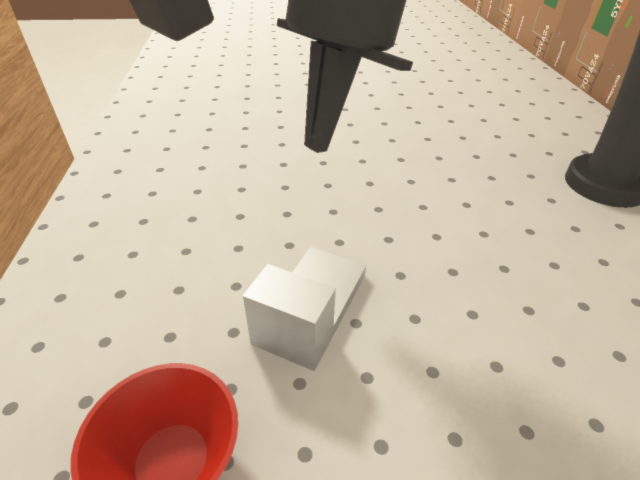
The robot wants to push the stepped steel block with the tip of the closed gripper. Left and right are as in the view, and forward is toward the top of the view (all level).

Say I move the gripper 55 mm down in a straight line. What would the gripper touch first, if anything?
Nothing
